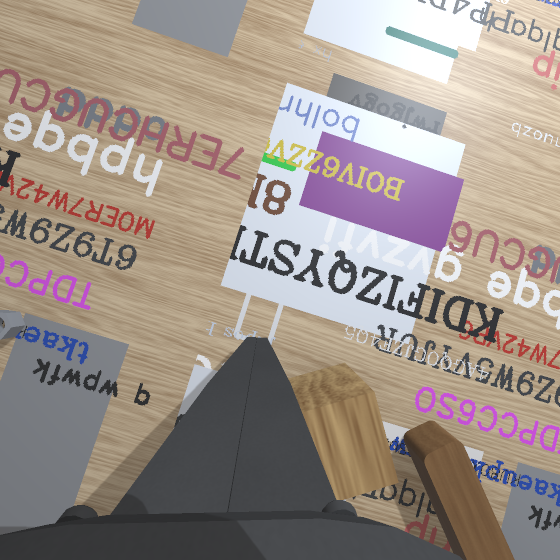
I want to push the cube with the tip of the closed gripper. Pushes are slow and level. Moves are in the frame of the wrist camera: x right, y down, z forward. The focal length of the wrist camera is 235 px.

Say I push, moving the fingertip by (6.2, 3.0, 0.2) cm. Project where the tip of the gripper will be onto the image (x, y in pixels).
(356, 394)

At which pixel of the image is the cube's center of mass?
(330, 423)

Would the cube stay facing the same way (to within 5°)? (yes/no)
no
